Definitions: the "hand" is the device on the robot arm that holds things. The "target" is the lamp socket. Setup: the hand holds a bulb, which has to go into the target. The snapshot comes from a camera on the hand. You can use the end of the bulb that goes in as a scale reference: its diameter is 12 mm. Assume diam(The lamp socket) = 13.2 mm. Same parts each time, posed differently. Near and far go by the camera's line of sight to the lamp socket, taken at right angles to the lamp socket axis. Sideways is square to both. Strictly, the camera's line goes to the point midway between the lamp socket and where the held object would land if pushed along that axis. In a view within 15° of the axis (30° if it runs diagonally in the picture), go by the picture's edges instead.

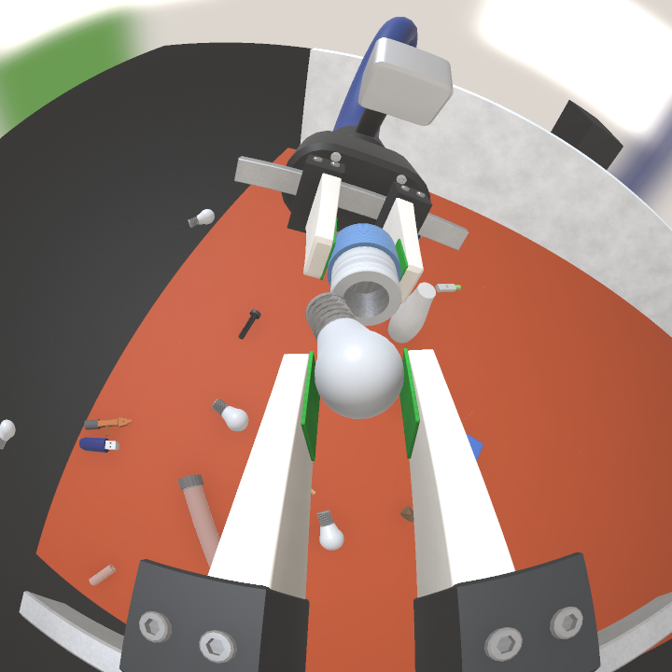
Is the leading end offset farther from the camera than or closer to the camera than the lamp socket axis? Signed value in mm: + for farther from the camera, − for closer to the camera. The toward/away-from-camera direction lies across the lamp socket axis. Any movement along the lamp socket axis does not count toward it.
0.7
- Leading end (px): (325, 308)

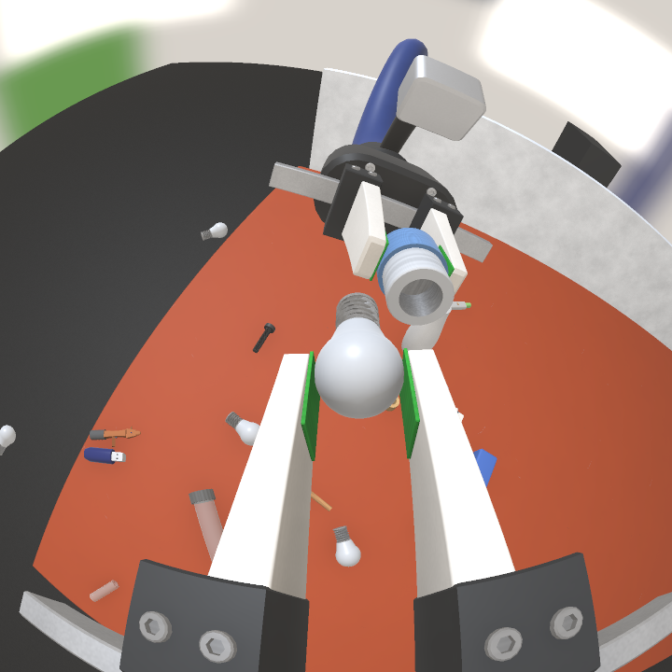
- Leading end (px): (357, 309)

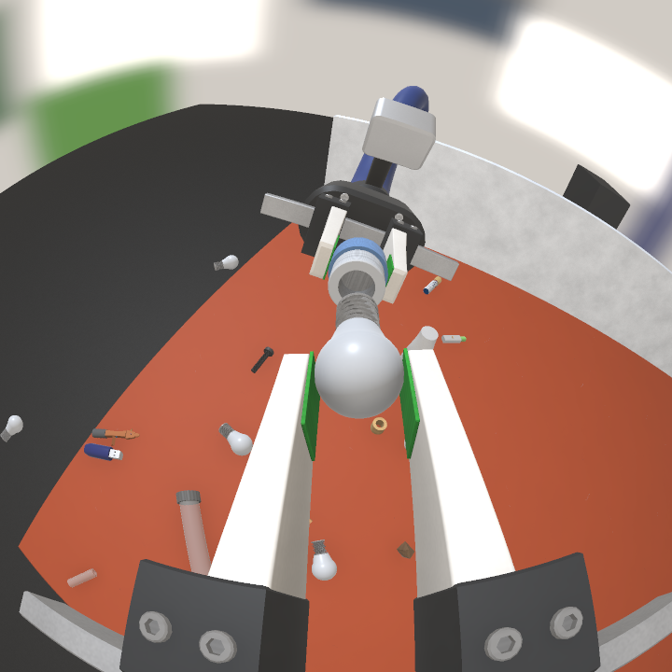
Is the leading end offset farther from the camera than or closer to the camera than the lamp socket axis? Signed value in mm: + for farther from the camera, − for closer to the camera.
-3.2
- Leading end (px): (357, 309)

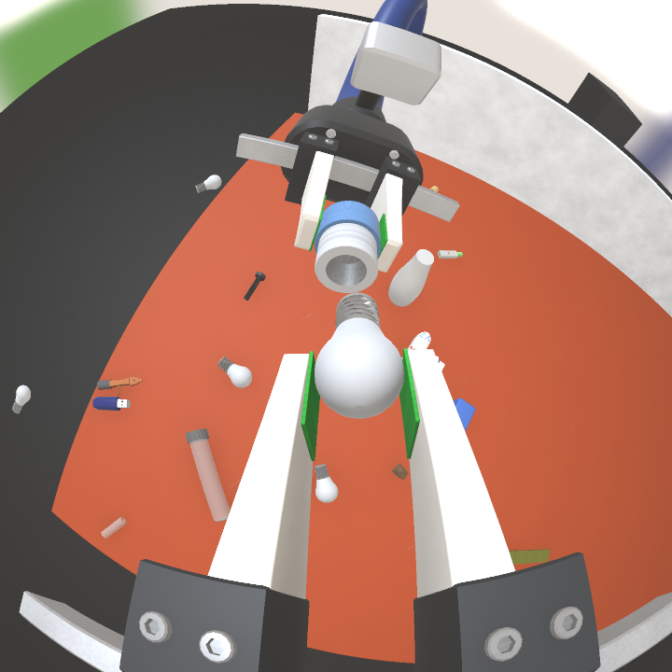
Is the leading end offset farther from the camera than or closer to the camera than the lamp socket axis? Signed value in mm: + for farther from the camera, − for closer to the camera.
-0.4
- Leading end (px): (357, 309)

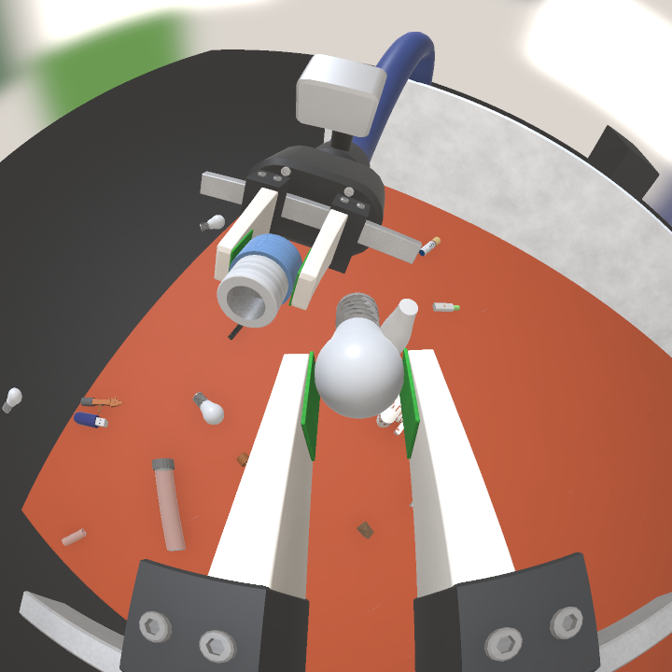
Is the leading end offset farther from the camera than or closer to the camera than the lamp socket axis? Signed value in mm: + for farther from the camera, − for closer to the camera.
-15.5
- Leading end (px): (357, 309)

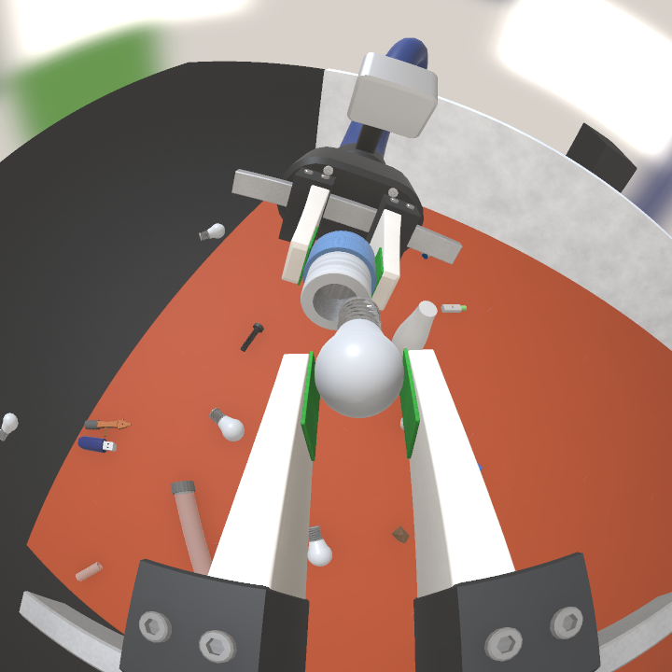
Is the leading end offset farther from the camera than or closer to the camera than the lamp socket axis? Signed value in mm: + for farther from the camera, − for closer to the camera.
1.8
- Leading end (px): (359, 313)

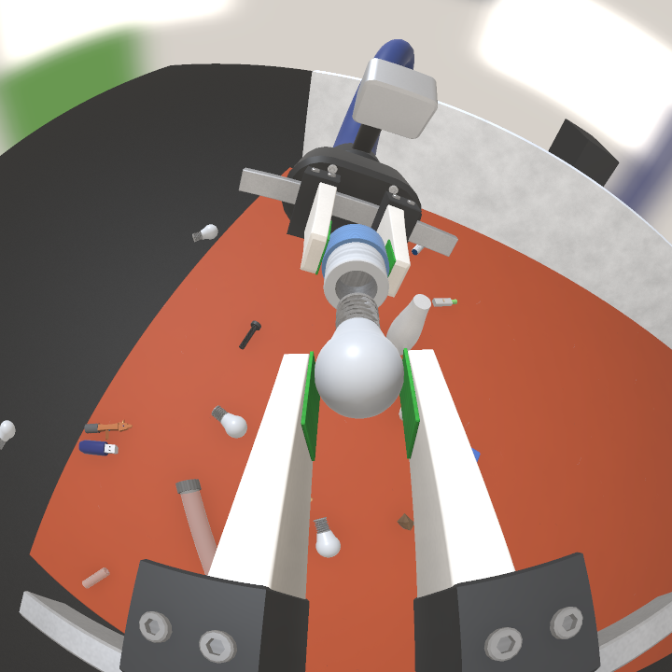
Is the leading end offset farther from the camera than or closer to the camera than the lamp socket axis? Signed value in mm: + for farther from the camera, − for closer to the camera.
0.0
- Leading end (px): (357, 309)
